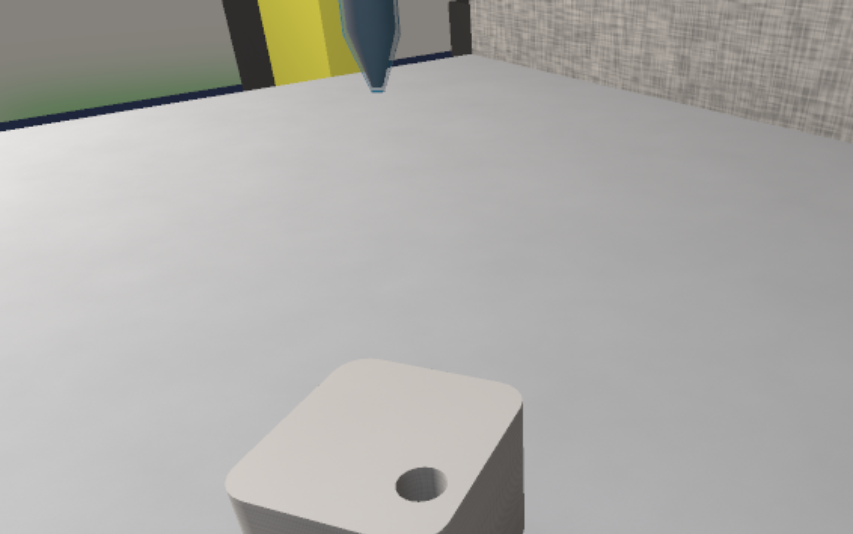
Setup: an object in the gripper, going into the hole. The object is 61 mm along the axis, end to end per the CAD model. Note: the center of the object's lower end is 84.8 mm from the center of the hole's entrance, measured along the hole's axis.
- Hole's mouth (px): (421,484)
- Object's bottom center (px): (377,91)
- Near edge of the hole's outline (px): (423,501)
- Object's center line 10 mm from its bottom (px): (370,22)
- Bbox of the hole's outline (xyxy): [395, 467, 447, 501]
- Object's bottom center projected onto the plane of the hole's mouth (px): (427,473)
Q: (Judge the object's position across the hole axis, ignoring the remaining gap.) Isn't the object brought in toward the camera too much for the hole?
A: No
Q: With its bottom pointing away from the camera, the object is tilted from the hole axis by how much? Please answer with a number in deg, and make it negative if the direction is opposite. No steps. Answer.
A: -2
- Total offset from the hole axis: 4.1 mm
